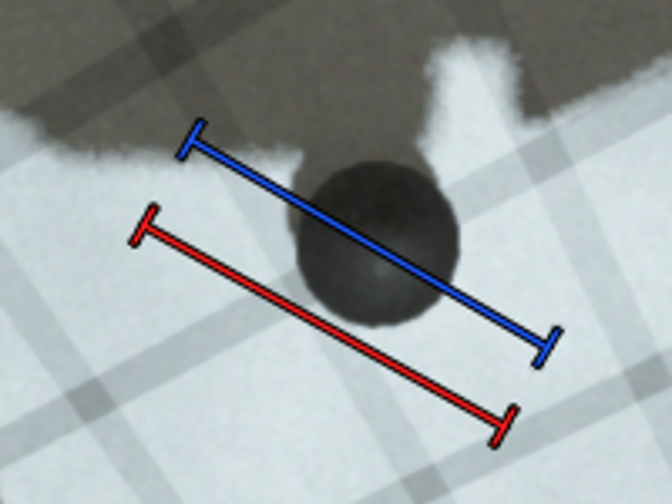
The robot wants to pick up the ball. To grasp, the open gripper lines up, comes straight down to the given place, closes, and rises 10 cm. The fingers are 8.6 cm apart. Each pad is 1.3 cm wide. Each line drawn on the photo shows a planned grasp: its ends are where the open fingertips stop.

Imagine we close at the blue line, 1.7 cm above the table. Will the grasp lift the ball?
Yes.
